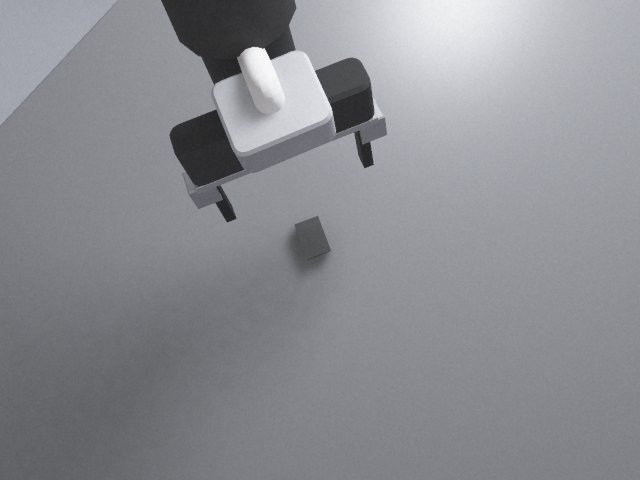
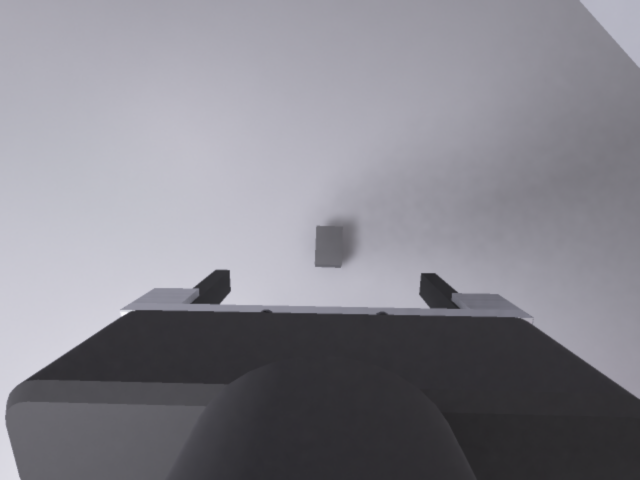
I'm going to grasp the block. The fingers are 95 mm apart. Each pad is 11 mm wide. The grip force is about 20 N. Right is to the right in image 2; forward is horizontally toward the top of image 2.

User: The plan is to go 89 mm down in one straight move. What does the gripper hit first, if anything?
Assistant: The table
